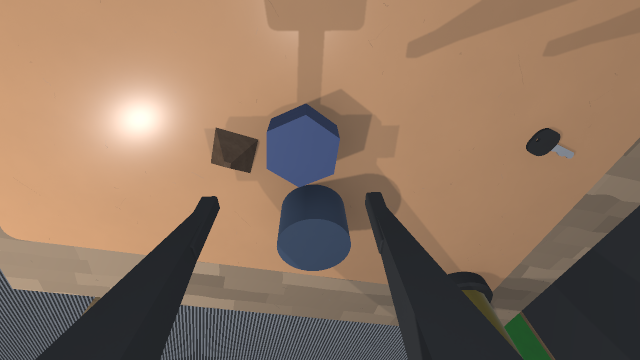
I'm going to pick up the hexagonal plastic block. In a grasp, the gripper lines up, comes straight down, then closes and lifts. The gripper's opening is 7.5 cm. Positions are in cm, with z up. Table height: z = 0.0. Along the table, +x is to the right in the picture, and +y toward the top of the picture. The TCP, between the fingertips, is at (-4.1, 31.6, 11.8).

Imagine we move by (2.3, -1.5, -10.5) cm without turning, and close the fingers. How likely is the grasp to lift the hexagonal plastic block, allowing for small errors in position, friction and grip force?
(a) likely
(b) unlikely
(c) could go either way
b

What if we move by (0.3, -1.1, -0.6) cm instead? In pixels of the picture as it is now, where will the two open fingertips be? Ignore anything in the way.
(232, 211) and (367, 207)

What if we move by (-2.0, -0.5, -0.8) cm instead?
(187, 200) and (325, 197)

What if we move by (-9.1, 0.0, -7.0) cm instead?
(117, 145) and (223, 143)

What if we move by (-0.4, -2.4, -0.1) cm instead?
(221, 236) and (354, 232)
